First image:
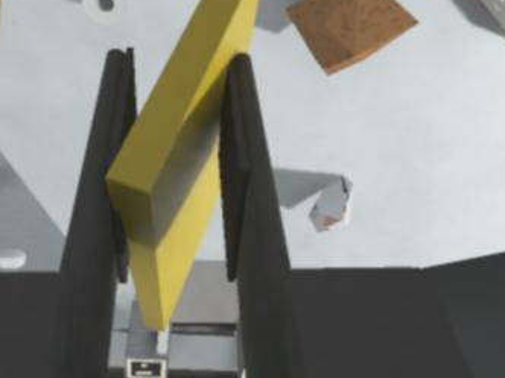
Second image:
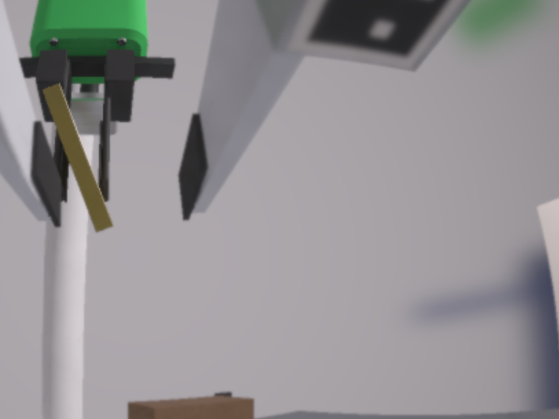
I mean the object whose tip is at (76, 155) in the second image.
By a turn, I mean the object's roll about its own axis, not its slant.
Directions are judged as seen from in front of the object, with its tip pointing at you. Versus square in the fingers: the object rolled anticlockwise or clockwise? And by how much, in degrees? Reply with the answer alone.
anticlockwise, 21 degrees
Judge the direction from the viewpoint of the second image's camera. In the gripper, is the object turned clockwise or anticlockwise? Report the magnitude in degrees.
anticlockwise, 21 degrees
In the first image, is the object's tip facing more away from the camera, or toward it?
away
